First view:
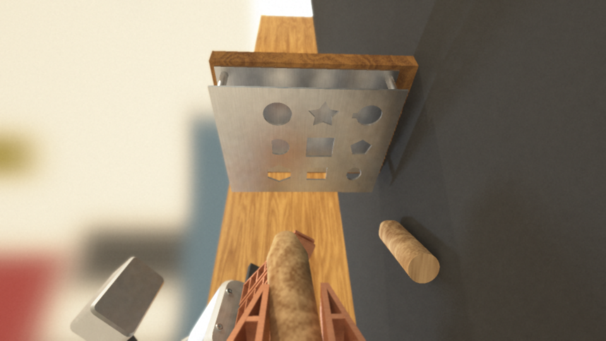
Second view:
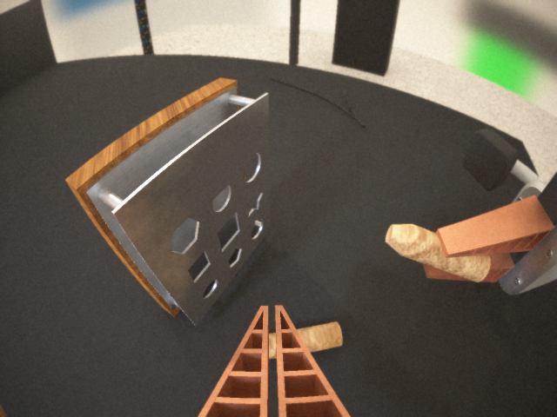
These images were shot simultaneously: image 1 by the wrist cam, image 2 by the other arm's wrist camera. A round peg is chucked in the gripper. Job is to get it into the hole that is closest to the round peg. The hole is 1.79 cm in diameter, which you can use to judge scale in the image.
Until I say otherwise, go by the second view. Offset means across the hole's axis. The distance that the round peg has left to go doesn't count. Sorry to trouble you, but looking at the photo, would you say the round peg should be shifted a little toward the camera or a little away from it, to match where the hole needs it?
toward

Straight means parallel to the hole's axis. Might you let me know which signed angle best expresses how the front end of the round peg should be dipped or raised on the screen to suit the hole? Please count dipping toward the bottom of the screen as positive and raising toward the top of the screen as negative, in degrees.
-2.5°

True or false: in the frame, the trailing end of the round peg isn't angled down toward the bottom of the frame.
True

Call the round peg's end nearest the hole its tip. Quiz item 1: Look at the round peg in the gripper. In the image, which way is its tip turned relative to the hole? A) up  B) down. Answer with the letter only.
B

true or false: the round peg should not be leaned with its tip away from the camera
false

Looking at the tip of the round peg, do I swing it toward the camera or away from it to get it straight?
Away

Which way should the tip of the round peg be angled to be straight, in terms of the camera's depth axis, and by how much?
Away from the camera, 10.5°

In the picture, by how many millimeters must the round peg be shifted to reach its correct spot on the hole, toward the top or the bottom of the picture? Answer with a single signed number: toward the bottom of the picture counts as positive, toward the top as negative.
-5.5 mm

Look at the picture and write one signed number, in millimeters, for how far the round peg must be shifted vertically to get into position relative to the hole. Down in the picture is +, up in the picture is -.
-5.5 mm

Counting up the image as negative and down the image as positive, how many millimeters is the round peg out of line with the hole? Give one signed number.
+5.5 mm
